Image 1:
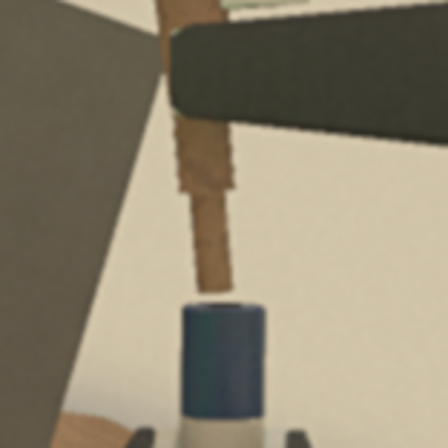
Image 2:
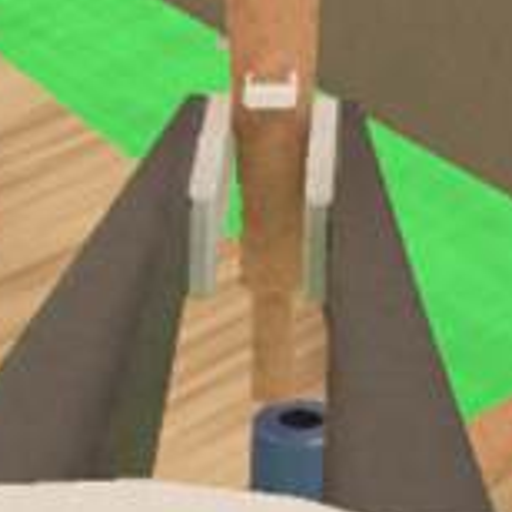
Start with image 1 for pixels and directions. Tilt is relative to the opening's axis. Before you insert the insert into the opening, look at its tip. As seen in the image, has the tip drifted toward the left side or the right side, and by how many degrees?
The right side, 5 degrees
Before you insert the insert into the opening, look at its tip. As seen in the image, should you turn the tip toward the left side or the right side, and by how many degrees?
The left side, 5 degrees
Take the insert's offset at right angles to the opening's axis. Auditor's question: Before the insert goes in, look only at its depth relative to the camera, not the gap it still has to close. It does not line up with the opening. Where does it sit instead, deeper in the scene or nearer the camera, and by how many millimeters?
Nearer the camera, 3 mm
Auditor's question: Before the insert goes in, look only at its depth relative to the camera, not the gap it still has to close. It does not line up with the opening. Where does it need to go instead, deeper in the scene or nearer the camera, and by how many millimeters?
Deeper in the scene, 3 mm
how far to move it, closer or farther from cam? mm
farther, 3 mm
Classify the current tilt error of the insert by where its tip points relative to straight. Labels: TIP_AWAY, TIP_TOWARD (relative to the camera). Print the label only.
TIP_AWAY
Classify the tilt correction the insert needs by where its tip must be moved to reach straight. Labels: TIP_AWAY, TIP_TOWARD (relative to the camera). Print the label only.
TIP_TOWARD
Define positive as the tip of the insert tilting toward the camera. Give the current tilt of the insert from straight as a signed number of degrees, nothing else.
-2
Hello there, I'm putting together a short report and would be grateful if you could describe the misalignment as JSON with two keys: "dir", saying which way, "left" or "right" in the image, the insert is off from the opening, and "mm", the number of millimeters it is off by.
{"dir": "left", "mm": 1}
